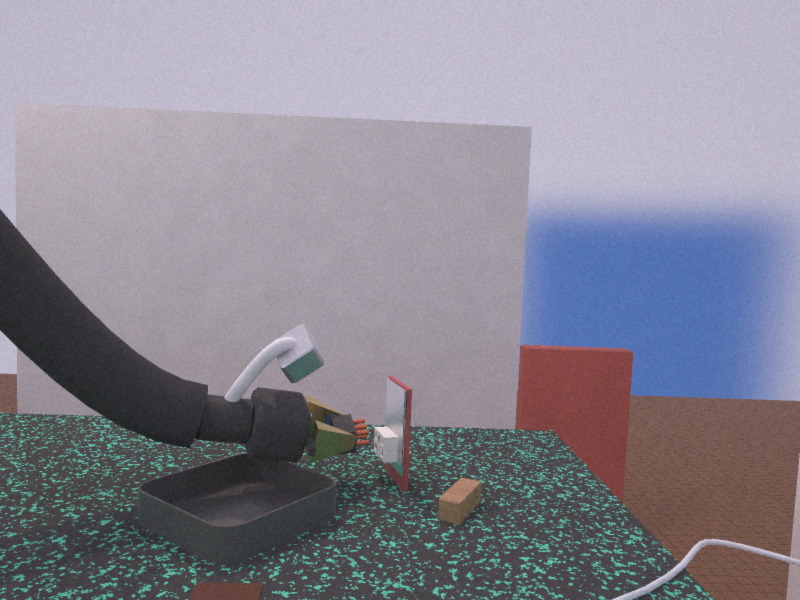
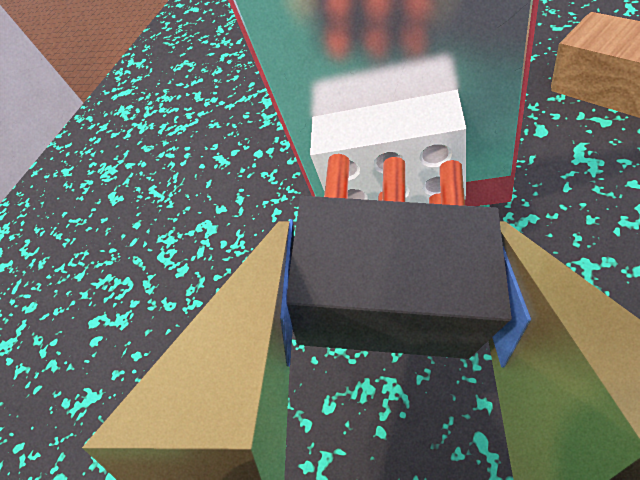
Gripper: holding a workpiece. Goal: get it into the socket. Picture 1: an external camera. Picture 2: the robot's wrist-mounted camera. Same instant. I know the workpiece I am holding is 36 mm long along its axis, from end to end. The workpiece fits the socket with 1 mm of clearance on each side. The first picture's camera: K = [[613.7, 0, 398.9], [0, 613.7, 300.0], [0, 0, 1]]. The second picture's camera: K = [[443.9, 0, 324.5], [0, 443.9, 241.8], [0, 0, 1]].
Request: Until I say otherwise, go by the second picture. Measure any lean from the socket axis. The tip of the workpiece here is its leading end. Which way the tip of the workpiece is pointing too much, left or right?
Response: It points too much to the right.

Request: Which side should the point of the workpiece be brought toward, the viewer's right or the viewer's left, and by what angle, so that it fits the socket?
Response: The viewer's left, 4°

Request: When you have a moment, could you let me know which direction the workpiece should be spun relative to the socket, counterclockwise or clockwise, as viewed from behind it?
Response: Counterclockwise

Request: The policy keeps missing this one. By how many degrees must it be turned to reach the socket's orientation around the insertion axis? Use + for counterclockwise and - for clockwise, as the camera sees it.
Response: 14°

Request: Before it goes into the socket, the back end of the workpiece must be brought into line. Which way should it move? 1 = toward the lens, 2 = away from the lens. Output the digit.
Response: 1

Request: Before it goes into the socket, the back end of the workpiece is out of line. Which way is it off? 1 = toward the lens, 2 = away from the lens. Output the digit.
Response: 2

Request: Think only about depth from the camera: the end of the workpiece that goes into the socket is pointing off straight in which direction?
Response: Toward the camera

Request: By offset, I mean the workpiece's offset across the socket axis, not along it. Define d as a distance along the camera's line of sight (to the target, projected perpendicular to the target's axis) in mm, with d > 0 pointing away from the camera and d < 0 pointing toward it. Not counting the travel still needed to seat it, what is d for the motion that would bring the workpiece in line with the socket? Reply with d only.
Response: 15

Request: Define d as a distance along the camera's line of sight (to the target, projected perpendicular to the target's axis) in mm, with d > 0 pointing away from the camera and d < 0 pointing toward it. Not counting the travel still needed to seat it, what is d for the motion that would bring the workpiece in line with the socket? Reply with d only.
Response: 15
